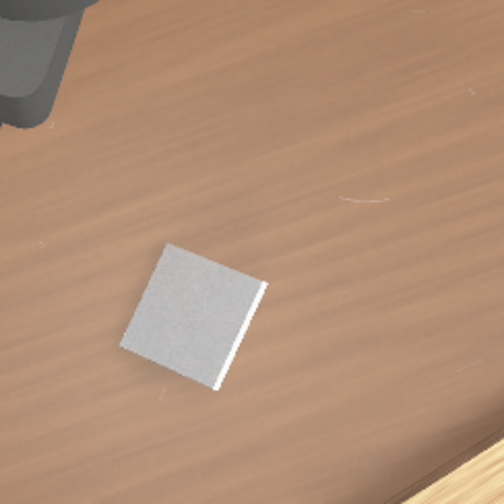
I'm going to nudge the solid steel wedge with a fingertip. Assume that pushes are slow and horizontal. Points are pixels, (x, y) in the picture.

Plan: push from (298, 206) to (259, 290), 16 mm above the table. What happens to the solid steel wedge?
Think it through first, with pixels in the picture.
In the picture, it goes mostly down.
The center of mass is at (203, 321).
The push's line passes right of the center of mass.
Pushing down, right of the center of mass, turns it clockwise.
Answer: It slides, and turns clockwise by about 10° (seen from above).
